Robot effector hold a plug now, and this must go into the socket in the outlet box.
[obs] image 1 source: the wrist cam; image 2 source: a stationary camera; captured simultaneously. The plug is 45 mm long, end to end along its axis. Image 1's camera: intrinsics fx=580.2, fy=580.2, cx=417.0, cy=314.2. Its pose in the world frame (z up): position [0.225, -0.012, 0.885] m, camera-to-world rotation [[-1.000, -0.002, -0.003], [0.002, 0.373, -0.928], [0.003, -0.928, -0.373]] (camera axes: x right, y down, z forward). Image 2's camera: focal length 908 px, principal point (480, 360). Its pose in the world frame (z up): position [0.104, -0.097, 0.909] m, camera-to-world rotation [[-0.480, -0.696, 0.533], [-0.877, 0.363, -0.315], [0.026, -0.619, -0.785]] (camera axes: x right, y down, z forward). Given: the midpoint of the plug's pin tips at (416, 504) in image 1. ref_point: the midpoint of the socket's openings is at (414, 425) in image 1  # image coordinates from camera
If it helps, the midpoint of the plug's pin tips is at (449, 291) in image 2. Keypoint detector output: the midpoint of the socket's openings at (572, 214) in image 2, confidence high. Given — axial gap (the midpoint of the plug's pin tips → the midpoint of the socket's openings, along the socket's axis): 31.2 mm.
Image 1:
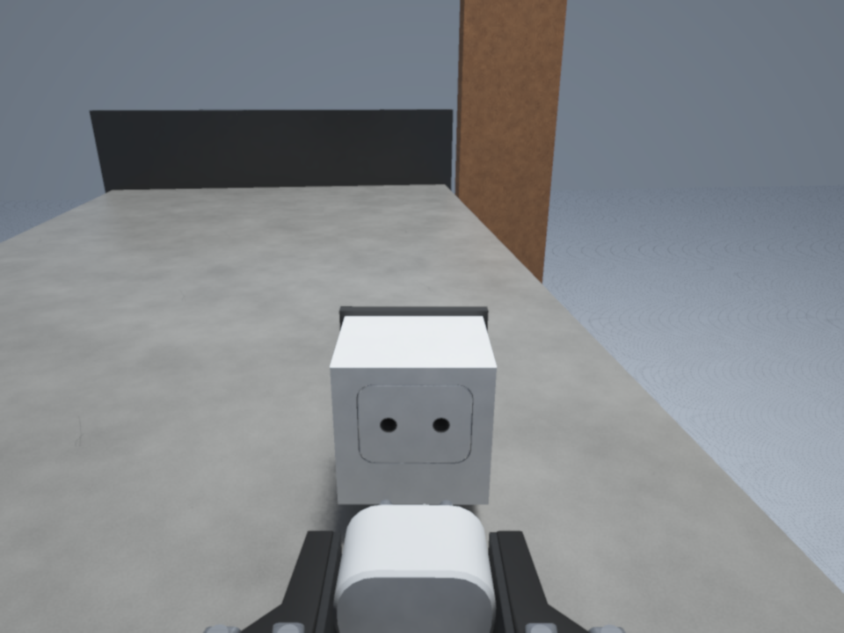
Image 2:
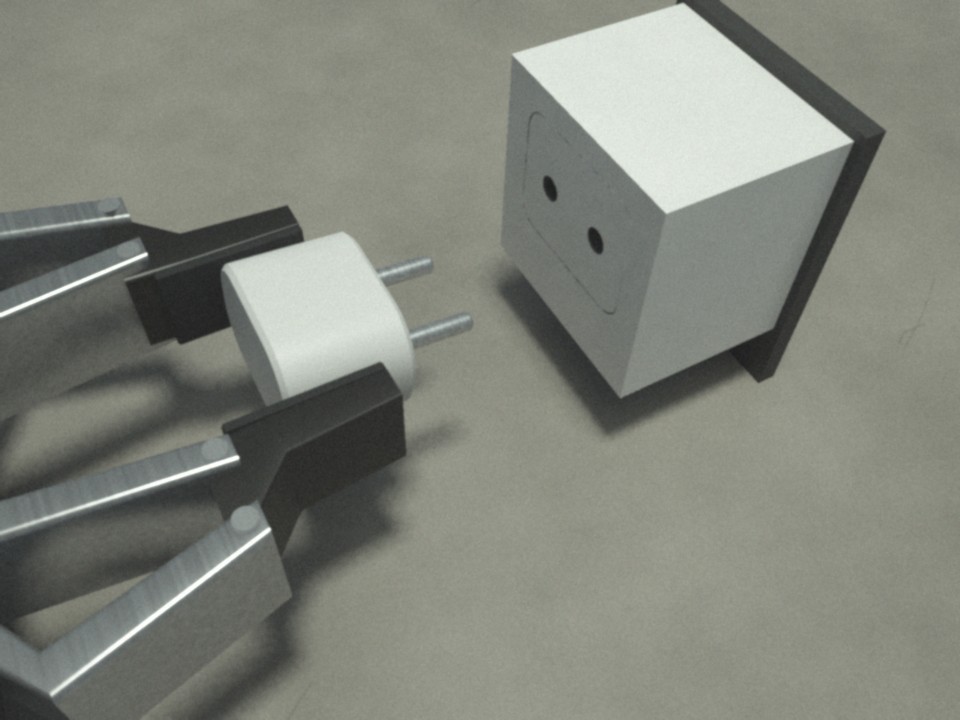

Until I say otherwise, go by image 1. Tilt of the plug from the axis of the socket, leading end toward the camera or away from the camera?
Away

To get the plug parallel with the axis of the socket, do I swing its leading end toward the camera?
Yes

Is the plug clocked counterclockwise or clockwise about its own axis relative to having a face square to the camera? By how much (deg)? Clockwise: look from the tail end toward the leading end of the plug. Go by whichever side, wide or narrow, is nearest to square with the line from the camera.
0°

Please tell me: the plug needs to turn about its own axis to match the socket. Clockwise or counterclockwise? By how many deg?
0°

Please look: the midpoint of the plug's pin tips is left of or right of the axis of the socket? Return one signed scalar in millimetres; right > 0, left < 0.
0.4

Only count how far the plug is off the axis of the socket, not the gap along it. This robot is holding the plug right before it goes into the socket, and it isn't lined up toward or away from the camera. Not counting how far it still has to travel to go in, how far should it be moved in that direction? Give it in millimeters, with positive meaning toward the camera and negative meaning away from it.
+9.4 mm
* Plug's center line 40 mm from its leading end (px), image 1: (414, 602)
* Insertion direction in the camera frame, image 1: [0.00, -0.37, 0.93]
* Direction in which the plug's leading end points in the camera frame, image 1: [0.01, -0.30, 0.95]
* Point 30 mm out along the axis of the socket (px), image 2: (453, 258)
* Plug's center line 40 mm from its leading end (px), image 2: (275, 346)
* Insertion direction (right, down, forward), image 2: [0.88, -0.36, 0.32]
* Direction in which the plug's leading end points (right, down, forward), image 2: [0.88, -0.31, 0.37]
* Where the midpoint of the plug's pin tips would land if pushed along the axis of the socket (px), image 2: (568, 245)
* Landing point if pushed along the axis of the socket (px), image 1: (416, 447)

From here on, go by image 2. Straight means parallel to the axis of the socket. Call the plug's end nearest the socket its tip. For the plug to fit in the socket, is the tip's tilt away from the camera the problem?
Yes

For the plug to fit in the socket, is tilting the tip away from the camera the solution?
No
